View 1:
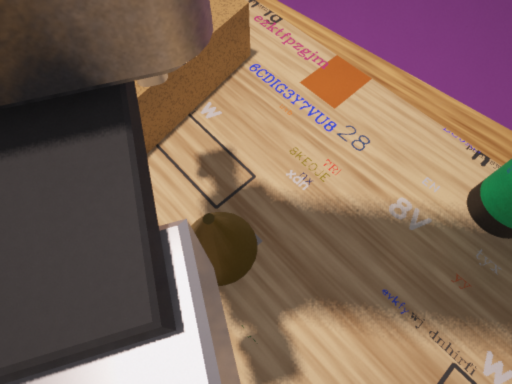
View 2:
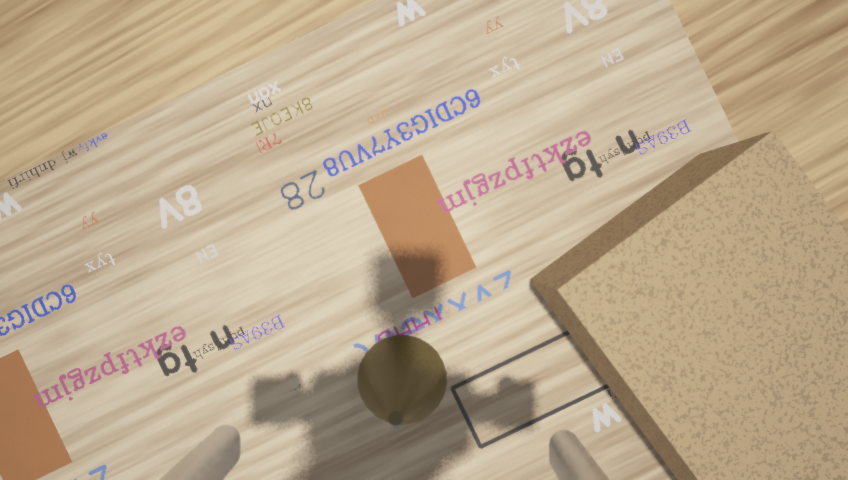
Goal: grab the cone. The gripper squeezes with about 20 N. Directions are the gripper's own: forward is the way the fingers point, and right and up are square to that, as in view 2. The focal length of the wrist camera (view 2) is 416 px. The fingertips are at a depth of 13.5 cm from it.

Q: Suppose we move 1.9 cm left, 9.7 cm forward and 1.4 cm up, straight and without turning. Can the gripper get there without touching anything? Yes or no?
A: No
